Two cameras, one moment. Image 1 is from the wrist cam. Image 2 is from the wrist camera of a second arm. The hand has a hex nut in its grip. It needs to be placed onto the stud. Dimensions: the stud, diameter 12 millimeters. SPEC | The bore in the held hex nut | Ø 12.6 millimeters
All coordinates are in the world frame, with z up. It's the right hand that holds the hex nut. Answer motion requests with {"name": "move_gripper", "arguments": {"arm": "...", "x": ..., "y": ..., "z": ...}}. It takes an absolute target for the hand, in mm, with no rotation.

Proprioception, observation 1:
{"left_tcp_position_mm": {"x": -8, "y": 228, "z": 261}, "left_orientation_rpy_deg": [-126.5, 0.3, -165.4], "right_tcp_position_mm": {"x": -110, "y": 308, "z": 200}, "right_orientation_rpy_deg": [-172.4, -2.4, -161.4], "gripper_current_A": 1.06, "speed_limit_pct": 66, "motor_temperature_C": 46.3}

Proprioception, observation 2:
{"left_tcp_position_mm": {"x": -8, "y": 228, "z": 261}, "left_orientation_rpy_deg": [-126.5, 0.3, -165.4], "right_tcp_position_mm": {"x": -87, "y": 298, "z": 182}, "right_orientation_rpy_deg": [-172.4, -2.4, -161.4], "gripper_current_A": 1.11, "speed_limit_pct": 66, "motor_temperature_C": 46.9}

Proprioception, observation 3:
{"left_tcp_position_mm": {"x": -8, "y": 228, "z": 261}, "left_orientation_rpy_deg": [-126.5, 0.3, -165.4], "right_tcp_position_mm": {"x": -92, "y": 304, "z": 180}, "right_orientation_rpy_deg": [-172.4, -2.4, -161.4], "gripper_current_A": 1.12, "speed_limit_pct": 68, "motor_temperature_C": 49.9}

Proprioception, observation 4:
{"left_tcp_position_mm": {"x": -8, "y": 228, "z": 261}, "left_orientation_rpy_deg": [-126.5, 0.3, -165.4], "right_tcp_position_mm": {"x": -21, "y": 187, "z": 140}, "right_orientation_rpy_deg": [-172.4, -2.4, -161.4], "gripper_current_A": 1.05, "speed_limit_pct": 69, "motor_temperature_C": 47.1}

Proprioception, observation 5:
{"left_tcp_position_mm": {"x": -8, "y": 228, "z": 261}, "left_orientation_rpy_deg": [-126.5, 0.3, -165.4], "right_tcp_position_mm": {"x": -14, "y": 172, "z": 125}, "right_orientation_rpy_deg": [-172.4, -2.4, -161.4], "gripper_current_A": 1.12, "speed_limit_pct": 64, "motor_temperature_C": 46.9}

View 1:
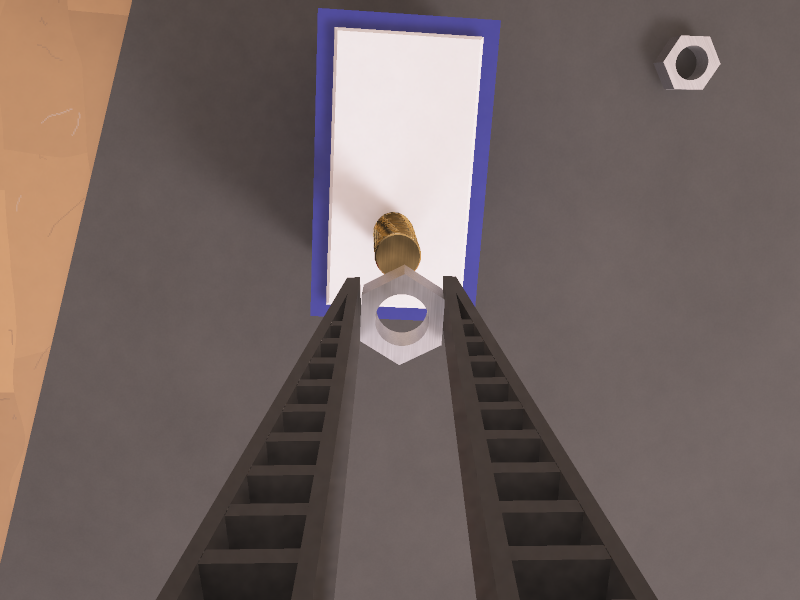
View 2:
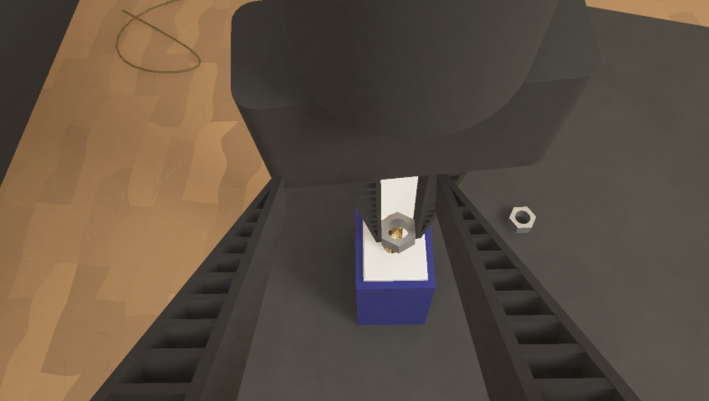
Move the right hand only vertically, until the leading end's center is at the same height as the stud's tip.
{"name": "move_gripper", "arguments": {"arm": "right", "x": -14, "y": 172, "z": 120}}

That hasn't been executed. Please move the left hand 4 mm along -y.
{"name": "move_gripper", "arguments": {"arm": "left", "x": -8, "y": 224, "z": 261}}
